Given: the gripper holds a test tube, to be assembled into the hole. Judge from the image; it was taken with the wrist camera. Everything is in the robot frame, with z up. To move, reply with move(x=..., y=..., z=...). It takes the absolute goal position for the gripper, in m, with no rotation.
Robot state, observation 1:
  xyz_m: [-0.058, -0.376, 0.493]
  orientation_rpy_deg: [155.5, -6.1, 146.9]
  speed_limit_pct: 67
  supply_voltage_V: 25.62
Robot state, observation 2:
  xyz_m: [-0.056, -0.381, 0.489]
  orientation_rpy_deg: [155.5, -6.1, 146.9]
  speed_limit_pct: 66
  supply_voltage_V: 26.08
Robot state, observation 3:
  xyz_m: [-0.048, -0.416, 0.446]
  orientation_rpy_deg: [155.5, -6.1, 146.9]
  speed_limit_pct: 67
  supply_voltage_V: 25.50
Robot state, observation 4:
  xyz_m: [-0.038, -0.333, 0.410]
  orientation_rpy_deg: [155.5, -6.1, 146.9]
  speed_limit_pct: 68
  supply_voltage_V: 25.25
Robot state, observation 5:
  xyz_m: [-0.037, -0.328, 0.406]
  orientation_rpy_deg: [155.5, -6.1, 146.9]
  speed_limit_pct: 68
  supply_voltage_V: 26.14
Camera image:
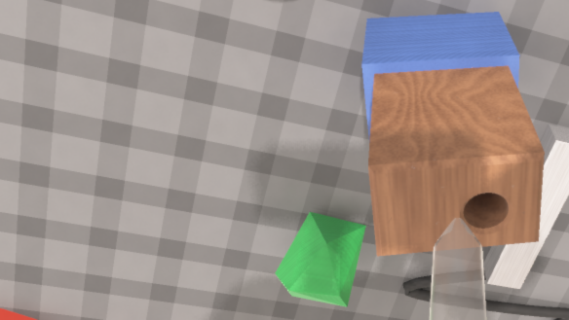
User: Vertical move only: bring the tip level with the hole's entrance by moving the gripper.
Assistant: move(x=-0.037, y=-0.328, z=0.401)

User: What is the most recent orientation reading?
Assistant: [155.5, -6.1, 146.9]

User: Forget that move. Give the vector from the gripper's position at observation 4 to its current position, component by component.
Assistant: [0.001, 0.005, -0.004]
